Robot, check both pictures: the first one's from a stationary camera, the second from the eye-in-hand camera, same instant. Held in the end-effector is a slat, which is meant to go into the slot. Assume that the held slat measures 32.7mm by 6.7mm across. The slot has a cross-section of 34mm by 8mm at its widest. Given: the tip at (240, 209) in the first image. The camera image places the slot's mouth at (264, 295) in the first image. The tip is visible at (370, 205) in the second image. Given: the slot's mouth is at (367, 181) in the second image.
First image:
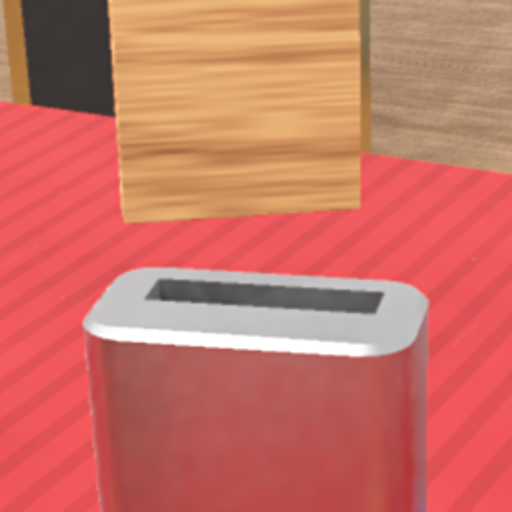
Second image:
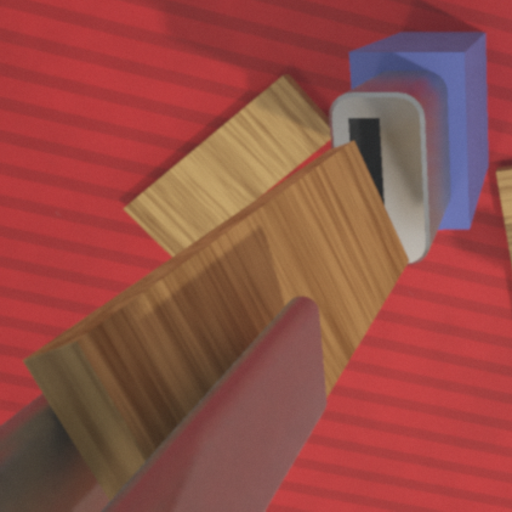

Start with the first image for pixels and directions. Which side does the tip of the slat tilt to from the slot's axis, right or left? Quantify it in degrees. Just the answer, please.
Left, 1°
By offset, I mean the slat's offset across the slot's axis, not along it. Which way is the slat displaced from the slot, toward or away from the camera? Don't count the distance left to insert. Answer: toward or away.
toward
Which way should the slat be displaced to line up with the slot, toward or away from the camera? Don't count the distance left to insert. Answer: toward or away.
away
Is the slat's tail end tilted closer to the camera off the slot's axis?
No
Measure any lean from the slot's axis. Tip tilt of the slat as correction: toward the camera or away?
As correction, the tip should be tilted 3° away from the camera.
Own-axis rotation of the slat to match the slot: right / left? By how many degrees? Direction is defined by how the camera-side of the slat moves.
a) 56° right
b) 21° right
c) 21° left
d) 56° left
c
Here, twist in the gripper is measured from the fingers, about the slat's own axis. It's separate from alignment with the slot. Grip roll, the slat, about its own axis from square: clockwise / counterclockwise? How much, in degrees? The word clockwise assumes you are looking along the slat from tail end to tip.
Counterclockwise, 21°
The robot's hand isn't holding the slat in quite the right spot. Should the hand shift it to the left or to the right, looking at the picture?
It should shift it to the right.
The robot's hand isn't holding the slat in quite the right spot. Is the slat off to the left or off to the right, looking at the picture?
It's off to the left.
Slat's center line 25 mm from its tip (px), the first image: (234, 30)
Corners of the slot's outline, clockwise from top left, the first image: (158, 278), (385, 292), (375, 314), (143, 299)
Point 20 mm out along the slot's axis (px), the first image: (259, 164)
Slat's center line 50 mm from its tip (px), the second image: (286, 297)
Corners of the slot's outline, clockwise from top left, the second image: (348, 118), (379, 118), (386, 242), (356, 242)
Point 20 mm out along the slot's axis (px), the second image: (347, 205)
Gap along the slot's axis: 15 mm
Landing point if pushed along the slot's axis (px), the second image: (383, 188)
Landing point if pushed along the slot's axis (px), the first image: (245, 306)
